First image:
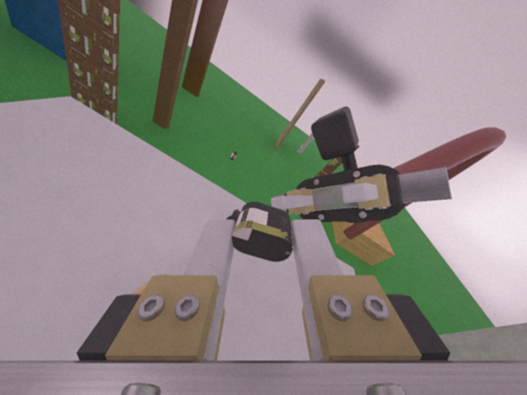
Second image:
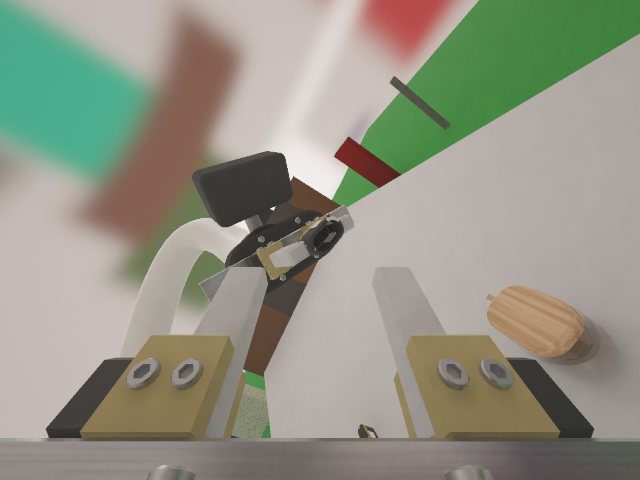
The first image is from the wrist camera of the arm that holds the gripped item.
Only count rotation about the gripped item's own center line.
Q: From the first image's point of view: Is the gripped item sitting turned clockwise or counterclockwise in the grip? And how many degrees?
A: clockwise, 18 degrees
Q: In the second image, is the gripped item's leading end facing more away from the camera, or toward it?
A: toward
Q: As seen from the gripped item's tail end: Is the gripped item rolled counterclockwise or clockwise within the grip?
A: clockwise
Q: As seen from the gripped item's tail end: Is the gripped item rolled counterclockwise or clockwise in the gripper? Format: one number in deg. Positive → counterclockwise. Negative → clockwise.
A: -18
